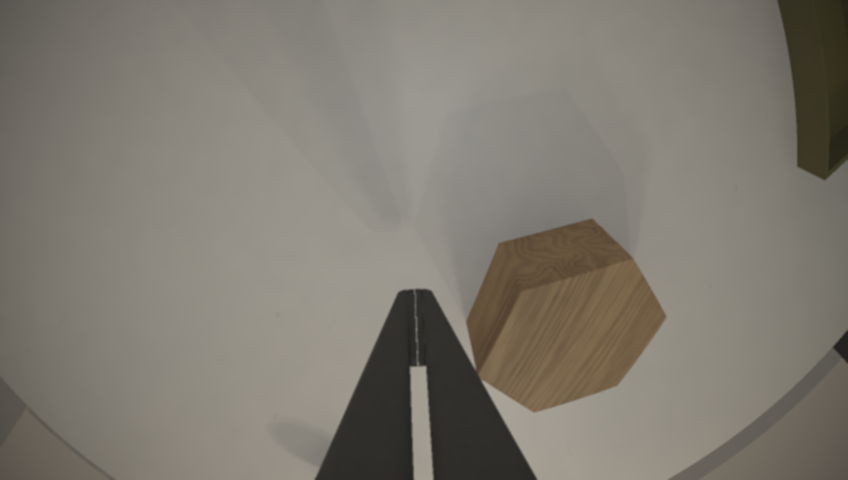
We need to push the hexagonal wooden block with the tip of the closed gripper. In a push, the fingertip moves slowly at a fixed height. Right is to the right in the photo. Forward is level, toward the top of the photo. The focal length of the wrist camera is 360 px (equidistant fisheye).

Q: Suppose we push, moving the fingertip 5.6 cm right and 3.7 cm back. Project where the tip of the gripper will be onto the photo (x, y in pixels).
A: [538, 352]

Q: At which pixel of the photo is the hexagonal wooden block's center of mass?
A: [565, 321]

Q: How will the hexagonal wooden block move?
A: It slides, and turns counterclockwise by about 40° (seen from above).
